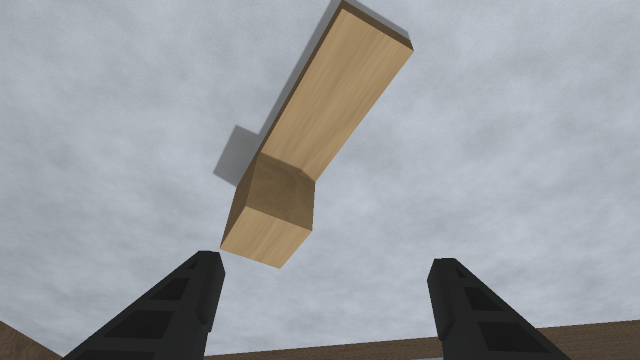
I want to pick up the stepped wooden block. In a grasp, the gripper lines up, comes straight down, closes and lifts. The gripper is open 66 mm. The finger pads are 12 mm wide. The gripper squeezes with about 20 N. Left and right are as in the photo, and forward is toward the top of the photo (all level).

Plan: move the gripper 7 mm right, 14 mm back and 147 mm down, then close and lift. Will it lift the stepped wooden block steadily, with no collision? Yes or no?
No
